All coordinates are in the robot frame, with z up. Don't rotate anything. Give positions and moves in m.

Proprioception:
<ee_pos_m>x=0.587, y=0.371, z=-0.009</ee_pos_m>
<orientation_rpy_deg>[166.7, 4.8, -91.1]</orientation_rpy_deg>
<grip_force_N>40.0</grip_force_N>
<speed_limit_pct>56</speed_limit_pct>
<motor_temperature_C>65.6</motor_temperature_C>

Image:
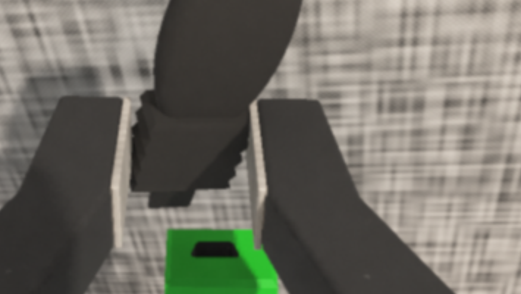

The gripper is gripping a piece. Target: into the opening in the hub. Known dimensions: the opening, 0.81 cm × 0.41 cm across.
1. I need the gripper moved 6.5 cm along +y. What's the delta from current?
x=0.000, y=0.065, z=0.000
